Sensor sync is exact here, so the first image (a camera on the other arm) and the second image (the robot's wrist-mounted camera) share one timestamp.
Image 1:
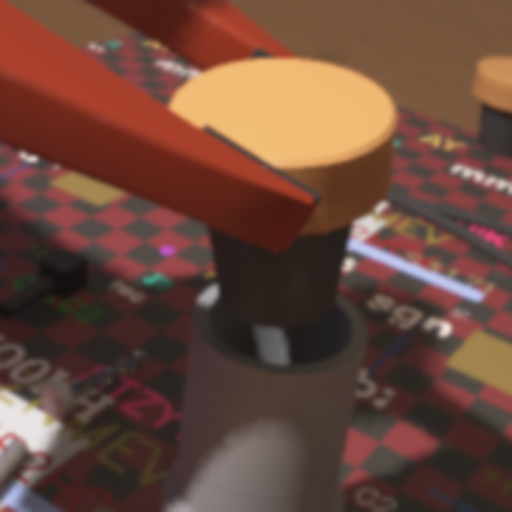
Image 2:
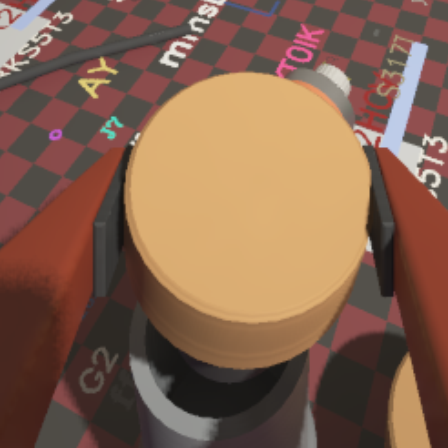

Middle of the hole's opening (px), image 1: (280, 320)
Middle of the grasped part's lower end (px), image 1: (277, 289)
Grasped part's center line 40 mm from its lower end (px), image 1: (282, 127)
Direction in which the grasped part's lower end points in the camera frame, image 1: [-0.03, 0.86, 0.51]
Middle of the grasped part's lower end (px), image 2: (231, 305)
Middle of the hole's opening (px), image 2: (220, 323)
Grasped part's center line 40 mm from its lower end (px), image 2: (249, 190)
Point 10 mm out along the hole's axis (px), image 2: (218, 295)
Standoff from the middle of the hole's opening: 9 mm
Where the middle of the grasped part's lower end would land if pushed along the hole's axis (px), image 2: (232, 331)
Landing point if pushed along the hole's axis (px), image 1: (272, 325)
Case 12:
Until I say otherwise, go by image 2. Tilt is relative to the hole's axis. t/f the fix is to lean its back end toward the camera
false
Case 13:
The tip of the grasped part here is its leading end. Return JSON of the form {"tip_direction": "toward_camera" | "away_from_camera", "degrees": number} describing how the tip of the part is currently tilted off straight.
{"tip_direction": "away_from_camera", "degrees": 5}
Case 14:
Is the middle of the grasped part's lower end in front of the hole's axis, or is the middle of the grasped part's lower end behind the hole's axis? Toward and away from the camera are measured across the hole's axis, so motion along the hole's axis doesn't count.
In front
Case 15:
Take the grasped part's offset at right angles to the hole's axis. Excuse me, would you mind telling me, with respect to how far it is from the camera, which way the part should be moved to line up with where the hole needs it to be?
Farther from the camera
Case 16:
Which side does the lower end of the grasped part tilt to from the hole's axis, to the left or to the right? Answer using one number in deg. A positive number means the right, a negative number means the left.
-6
